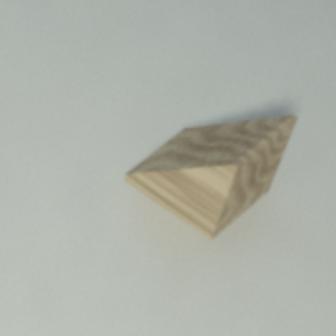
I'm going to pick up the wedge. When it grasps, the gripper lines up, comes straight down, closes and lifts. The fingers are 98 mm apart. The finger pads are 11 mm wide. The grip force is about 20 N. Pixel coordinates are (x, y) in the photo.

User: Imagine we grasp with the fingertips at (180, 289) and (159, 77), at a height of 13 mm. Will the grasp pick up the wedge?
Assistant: No
